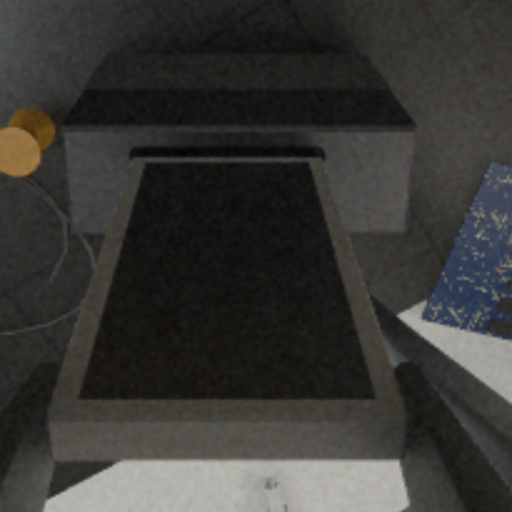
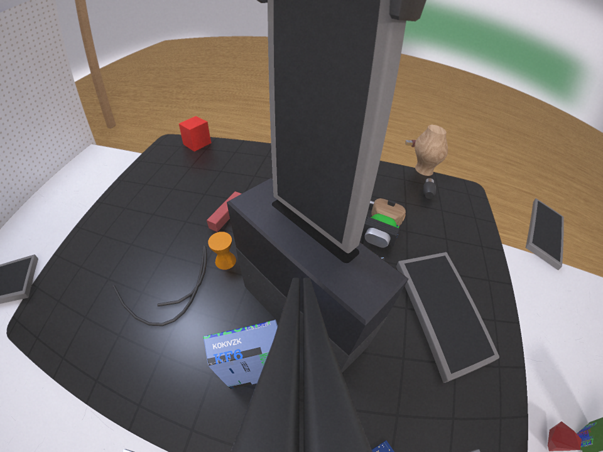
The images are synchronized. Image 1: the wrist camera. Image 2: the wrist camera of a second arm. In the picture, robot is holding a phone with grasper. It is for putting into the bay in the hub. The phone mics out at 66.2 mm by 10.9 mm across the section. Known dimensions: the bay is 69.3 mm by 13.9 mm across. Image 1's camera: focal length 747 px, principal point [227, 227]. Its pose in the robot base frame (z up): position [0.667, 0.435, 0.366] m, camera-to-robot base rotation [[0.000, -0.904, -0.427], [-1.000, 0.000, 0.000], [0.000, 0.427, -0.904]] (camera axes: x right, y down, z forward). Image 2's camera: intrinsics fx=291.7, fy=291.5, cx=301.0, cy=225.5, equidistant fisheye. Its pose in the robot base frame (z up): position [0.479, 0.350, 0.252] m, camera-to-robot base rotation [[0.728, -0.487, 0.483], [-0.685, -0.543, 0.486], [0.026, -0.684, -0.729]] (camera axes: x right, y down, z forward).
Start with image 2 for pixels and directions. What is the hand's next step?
It's lined up and straight, so slide it straight in.

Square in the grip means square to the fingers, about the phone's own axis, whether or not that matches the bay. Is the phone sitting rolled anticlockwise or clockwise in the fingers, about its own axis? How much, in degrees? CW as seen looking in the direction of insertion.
0 degrees
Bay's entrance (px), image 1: [227, 165]
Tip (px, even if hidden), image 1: [227, 171]
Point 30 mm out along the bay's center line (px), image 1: [227, 198]
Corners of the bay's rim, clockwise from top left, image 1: [128, 146], [326, 146], [323, 183], [130, 183]
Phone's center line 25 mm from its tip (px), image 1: [227, 200]
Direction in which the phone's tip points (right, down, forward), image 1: [0.00, -0.43, 0.90]
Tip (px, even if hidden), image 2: [313, 219]
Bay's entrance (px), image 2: [312, 226]
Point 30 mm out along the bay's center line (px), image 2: [315, 190]
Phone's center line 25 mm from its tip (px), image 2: [315, 188]
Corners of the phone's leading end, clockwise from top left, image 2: [274, 196], [284, 191], [357, 245], [347, 253]
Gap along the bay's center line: 0.0065 m
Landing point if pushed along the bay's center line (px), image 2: [312, 226]
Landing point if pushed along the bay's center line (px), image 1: [227, 165]
